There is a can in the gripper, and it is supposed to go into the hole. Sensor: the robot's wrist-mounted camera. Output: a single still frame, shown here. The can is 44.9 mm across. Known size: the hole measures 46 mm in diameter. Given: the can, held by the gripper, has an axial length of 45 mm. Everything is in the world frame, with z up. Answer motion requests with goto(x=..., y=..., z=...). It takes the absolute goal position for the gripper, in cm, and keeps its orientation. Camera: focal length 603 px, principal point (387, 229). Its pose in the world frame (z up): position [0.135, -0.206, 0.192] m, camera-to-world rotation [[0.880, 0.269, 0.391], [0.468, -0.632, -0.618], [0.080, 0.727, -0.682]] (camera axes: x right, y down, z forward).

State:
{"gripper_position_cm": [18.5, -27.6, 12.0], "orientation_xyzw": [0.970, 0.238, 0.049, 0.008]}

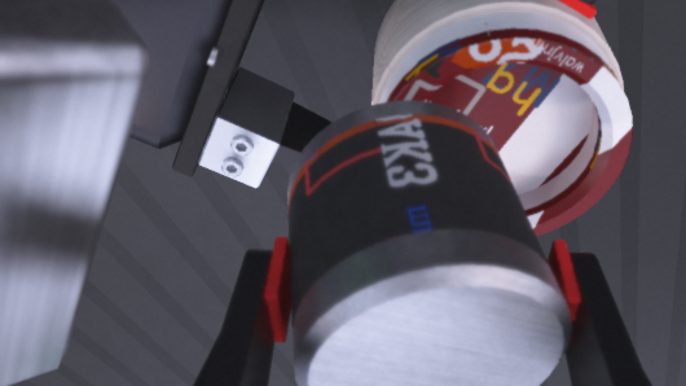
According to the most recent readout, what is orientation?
[0.970, 0.238, 0.049, 0.008]
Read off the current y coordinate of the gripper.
-27.6
